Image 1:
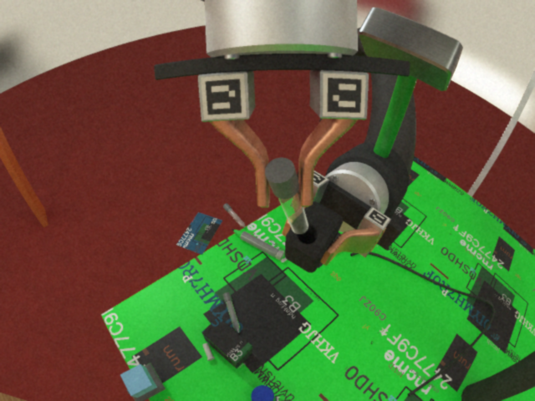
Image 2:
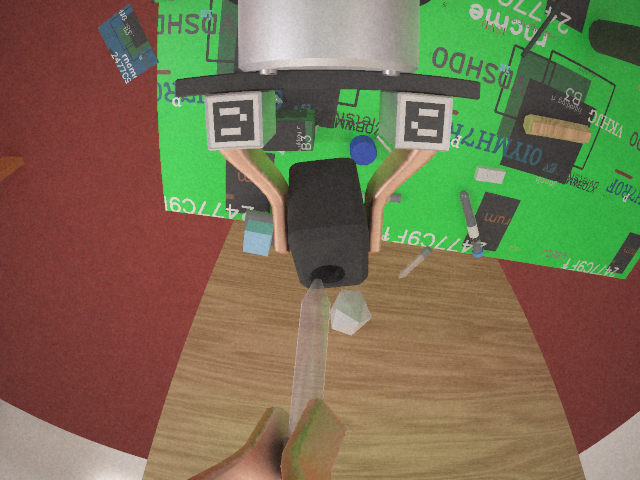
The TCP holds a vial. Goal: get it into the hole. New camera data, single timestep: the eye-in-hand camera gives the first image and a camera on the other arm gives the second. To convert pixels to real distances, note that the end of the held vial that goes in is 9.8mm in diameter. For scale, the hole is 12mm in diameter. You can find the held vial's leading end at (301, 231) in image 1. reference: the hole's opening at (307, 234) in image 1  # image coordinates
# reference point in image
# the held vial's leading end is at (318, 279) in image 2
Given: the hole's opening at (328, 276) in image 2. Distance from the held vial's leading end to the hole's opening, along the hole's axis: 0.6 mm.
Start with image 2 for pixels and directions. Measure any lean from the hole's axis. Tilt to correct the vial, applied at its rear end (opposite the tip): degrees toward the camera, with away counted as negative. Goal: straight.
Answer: 8°

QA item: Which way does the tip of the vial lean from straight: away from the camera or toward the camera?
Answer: The tip leans 8° toward the camera.

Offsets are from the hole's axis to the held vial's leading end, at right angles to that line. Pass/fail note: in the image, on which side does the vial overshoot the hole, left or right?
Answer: Left

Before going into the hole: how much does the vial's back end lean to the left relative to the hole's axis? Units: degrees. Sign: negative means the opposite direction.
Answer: 8

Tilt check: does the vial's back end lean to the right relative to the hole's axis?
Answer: no

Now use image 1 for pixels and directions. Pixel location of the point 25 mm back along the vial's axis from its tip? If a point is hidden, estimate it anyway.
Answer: (295, 214)

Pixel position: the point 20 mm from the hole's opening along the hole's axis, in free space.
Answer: (310, 219)

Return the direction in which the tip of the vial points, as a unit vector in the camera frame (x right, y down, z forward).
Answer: [0.23, 0.43, 0.87]

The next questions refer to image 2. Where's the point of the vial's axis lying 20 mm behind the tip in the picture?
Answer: (313, 335)

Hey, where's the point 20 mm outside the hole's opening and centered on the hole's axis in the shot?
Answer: (332, 329)

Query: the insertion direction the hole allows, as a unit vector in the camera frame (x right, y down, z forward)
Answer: [-0.05, -0.79, 0.61]

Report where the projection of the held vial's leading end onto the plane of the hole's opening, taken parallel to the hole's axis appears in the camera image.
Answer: (317, 278)

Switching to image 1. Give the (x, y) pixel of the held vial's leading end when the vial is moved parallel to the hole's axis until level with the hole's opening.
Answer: (301, 231)
